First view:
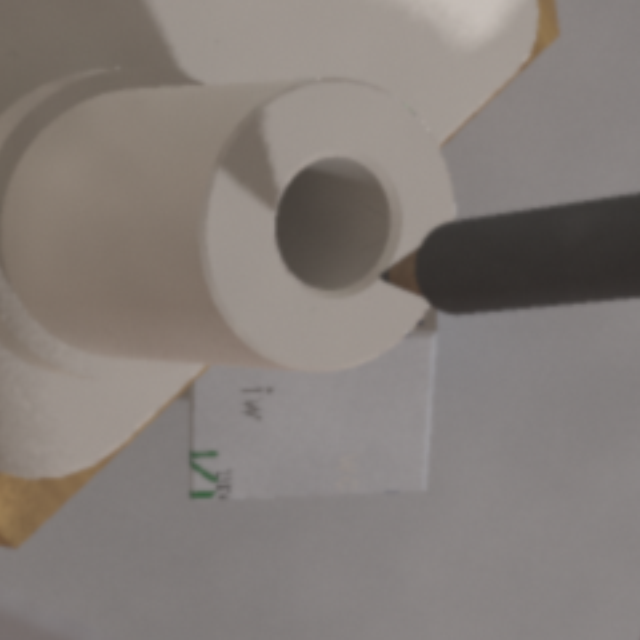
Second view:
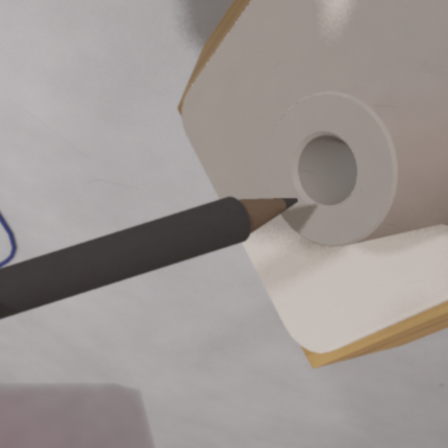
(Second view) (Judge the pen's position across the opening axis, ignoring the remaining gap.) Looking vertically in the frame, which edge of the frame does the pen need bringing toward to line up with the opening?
The top edge
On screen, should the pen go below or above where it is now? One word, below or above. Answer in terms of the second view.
above
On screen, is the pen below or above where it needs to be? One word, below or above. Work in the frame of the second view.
below
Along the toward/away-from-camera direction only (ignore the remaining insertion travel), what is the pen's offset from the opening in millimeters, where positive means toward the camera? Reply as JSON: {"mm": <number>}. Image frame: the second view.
{"mm": 3.4}
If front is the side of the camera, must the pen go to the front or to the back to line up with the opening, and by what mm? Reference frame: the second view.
To the back, 3.4 mm.
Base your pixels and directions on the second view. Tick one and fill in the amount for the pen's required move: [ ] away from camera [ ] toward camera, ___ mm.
Away from camera, 3.4 mm
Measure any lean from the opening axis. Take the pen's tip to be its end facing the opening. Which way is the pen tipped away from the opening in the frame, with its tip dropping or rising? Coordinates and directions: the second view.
rising
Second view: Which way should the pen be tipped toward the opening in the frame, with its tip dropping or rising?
dropping
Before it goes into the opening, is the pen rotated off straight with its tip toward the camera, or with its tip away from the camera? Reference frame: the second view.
It's rotated with its tip toward the camera.
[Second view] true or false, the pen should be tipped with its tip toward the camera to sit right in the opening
false
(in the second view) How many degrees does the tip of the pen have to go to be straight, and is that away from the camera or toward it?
7°, away from the camera
